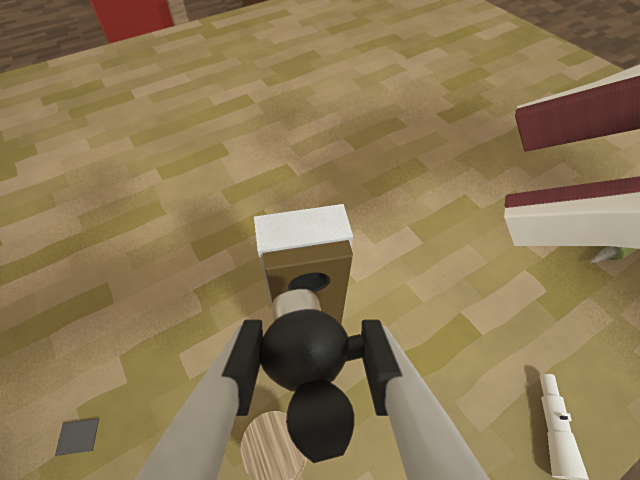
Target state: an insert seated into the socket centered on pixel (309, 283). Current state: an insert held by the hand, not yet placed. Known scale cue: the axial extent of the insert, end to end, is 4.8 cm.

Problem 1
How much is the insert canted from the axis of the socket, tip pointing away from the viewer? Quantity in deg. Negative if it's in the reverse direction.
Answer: -4
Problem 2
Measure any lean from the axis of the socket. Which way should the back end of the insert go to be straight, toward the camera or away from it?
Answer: Toward the camera, by 4°.
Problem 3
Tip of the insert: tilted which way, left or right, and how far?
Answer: 2° to the left
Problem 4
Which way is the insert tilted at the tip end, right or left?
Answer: Left
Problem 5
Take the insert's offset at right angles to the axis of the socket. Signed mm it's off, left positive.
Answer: 6.9 mm
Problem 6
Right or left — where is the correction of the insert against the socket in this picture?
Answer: Right
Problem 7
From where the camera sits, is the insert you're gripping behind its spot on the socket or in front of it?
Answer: In front
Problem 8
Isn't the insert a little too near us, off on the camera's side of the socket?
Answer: Yes
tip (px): (293, 298)
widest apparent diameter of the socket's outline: 39 px
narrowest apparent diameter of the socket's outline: 18 px
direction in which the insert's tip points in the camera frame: [-0.22, -0.84, 0.49]
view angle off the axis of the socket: 63°
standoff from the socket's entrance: 16.9 mm
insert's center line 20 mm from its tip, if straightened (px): (303, 355)
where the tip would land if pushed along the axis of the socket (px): (286, 257)
